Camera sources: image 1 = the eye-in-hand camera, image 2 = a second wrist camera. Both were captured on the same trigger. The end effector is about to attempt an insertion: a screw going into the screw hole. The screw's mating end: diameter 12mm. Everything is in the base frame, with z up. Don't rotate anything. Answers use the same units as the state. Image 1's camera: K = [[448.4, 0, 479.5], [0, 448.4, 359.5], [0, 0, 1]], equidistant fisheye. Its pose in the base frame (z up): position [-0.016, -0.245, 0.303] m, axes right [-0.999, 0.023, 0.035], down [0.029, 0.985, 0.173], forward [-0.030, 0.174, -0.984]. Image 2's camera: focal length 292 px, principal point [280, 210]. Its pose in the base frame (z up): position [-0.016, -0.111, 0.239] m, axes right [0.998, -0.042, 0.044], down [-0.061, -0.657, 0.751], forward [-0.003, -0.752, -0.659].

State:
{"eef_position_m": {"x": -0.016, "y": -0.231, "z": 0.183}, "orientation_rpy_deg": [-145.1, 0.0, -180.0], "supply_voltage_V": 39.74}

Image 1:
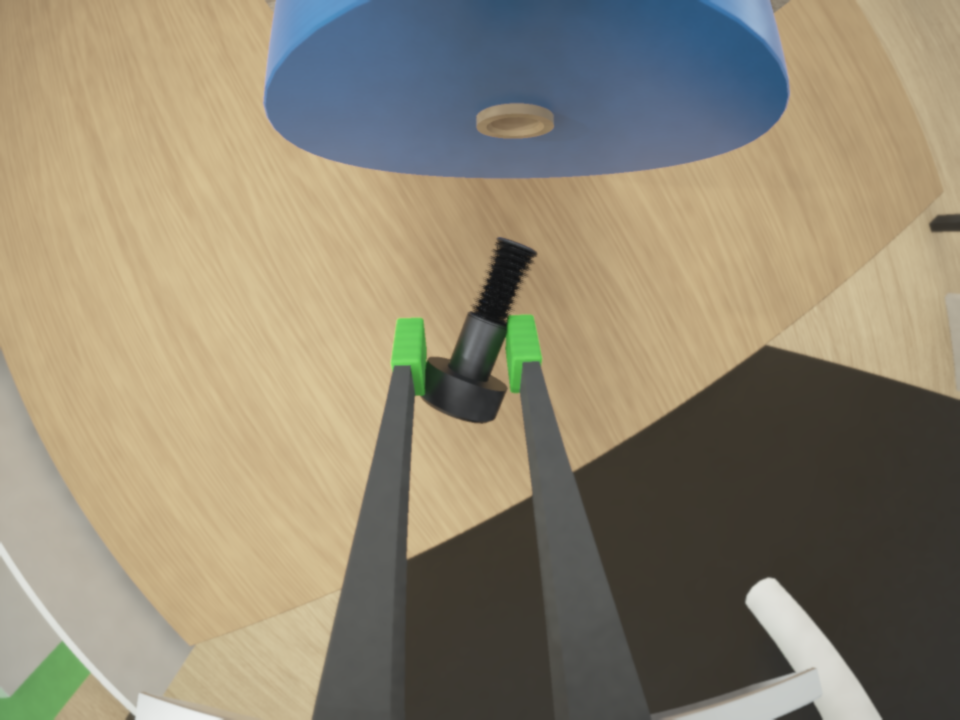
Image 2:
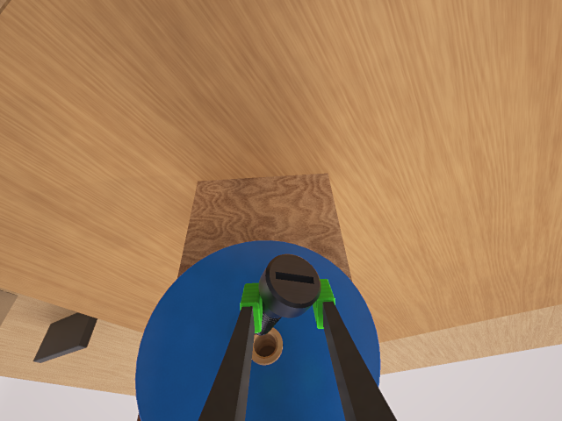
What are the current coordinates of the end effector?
{"x": -0.016, "y": -0.231, "z": 0.183}
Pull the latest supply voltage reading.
39.74 V
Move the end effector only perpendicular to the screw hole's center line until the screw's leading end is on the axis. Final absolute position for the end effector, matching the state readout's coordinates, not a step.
{"x": -0.016, "y": -0.231, "z": 0.183}
